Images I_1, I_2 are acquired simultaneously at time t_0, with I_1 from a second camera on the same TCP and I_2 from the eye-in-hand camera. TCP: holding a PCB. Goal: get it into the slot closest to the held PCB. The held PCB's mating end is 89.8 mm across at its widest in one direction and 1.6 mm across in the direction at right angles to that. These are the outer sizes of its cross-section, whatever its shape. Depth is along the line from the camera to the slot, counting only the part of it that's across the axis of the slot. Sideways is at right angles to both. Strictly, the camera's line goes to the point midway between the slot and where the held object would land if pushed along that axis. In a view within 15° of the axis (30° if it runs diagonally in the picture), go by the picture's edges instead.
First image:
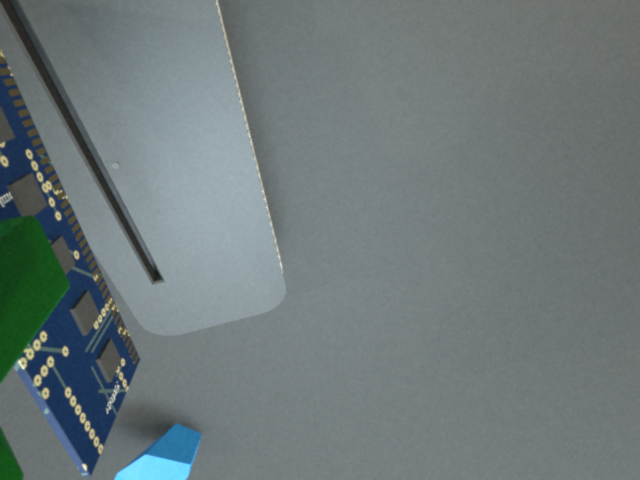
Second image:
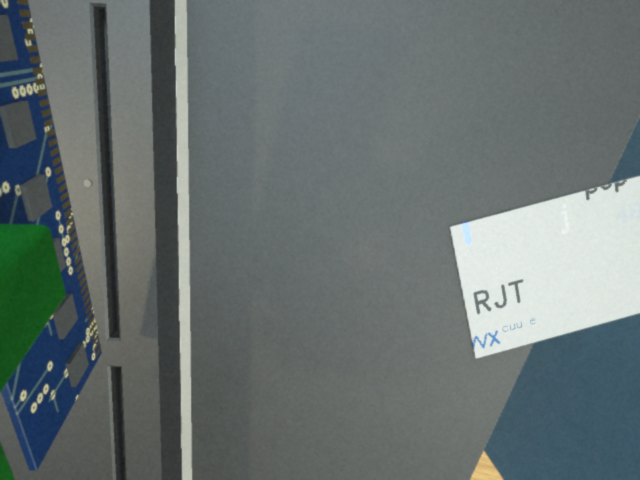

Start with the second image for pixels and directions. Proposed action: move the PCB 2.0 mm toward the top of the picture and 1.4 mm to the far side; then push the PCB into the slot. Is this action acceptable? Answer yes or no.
No. Swing the PCB's tail end 16 degrees toward the top of the picture and 4 degrees to the far side, pivoting on its leading end. Then make that move, and slide it straight in.
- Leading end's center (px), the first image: [71, 212]
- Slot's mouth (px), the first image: [97, 169]
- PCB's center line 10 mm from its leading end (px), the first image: [50, 230]
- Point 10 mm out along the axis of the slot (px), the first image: [91, 188]
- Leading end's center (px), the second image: [66, 197]
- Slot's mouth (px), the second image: [106, 184]
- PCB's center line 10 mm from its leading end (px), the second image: [44, 214]
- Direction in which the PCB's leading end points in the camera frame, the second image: [-0.09, -0.44, 0.90]
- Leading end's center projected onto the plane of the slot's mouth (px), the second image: [112, 190]
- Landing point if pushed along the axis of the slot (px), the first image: [87, 165]
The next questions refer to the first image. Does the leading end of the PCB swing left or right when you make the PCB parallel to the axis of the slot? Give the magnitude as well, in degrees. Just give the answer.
Left, 14 degrees
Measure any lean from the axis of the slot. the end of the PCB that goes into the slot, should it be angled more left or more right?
left
